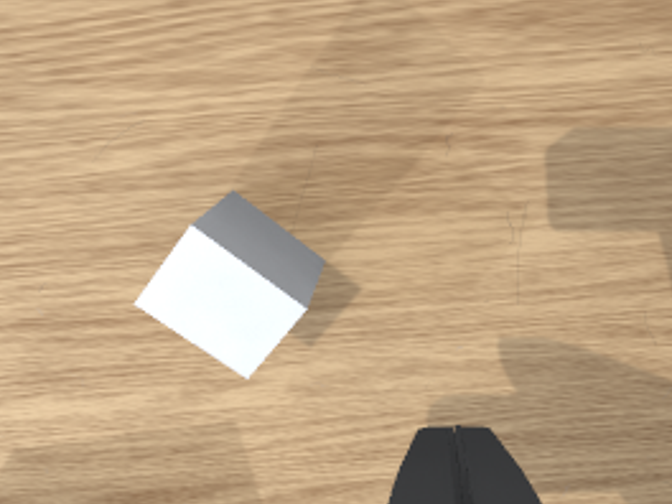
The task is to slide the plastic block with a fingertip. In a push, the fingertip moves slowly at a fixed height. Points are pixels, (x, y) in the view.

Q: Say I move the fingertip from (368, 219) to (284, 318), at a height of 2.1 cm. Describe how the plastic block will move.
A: It slides, and turns clockwise by about 55° (seen from above).
